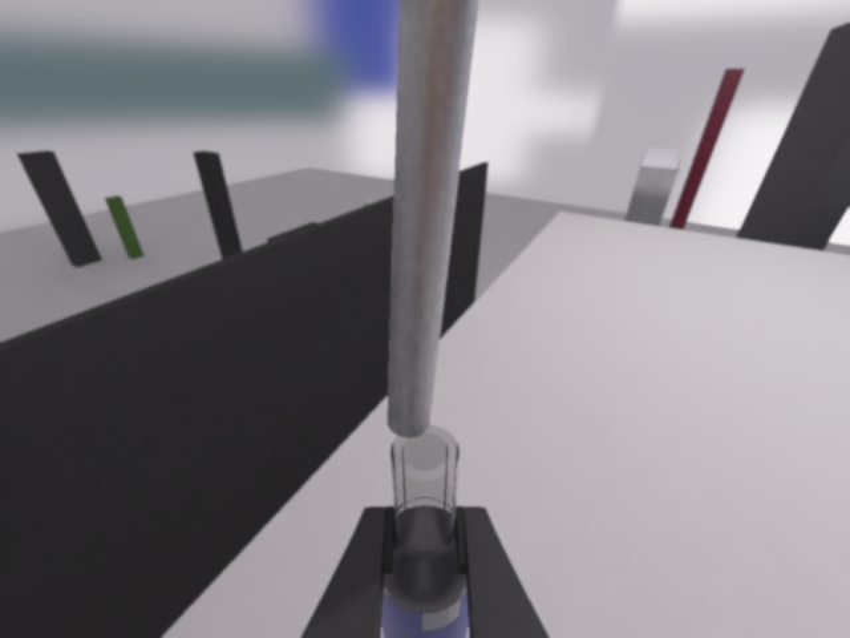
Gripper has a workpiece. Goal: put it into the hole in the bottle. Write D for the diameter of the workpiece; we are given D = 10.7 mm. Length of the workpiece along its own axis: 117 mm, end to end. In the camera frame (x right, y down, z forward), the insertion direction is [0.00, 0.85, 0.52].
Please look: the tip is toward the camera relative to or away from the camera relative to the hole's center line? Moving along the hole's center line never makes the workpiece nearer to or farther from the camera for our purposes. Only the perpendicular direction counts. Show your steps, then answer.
Tip at [408, 420], hole at [424, 450]
Gap along the axis ≈ 7.6 mm
Pushed straight in, it lands at [409, 441]
Its miss has a component of 9.3 px away from the camera
Scale that way ≈ 3.1 px/mm
Offset = 9.3 / 3.1 = 3.0 mm
Answer: away
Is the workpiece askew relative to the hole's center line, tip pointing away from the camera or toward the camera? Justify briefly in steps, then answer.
If it were straight, the workpiece would be seen about 44° from end-on
It's seen about 42° from end-on
Its rear end leans 44 - 42 = 2° toward the camera, so its tip points away from the camera
Answer: away
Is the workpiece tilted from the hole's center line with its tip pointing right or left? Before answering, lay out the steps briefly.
Tip at [408, 420]
50 mm back along its center line: [422, 229]
If it were straight, that would be at [402, 225]
The difference has a component of 20.1 px right
At about 5.5 px/mm, that's 20.1 / 5.5 = 3.7 mm
Its rear end leans asin(3.7 / 50) = 4° that way, so its tip points left
Answer: left
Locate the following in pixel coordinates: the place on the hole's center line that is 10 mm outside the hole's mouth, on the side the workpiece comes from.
[424, 422]
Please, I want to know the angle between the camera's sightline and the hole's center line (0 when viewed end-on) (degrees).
40 degrees
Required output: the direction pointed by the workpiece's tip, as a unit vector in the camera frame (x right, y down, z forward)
[-0.07, 0.83, 0.55]
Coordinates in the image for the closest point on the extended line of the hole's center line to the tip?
[424, 429]
